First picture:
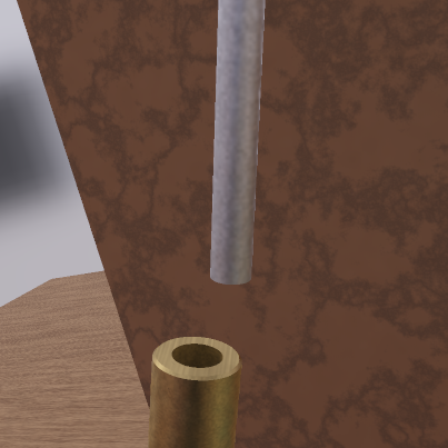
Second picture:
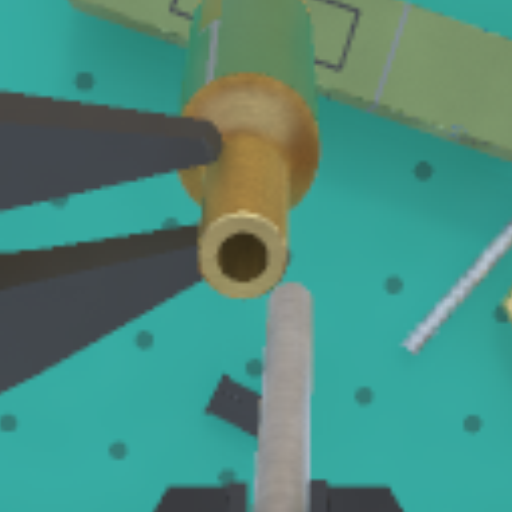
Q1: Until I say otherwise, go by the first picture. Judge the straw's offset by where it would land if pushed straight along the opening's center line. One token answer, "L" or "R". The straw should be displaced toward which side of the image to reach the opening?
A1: L

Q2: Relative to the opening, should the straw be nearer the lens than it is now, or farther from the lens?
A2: Nearer

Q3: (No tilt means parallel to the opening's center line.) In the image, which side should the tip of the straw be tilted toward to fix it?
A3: Left
